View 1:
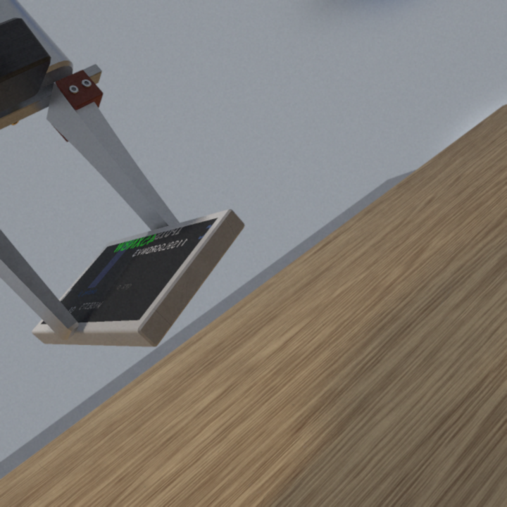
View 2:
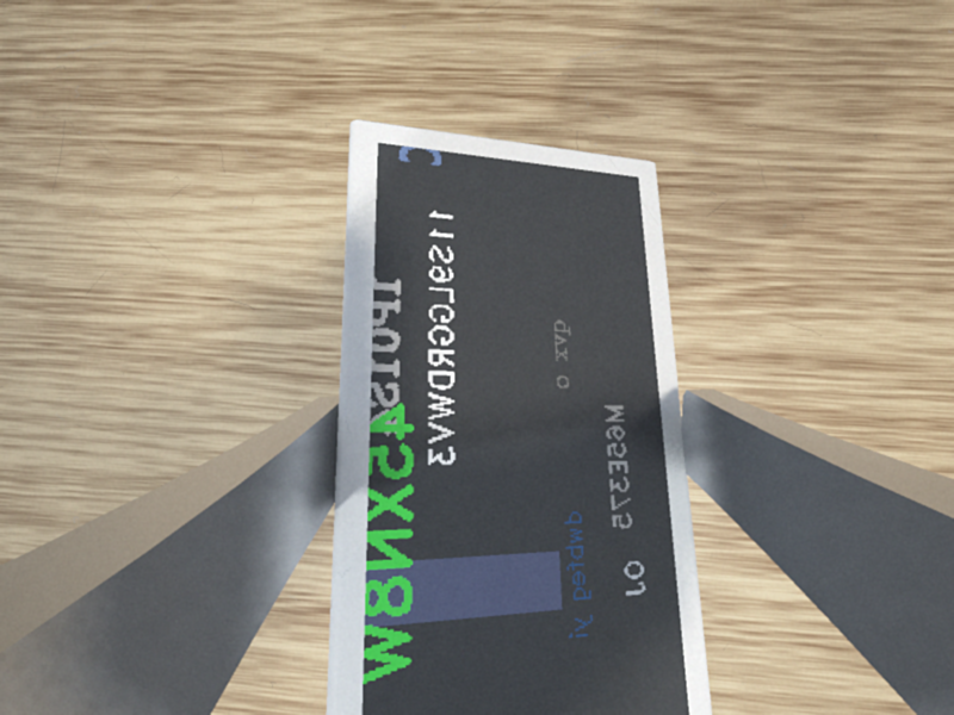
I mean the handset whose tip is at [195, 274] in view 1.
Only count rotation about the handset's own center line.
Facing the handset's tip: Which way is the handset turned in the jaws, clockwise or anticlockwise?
anticlockwise

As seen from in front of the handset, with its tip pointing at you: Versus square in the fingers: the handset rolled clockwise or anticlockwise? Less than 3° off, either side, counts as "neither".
anticlockwise

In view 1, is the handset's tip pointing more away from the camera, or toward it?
toward

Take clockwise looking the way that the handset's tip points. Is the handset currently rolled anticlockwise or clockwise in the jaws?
clockwise

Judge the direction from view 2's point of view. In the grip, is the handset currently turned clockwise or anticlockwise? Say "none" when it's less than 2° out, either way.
clockwise
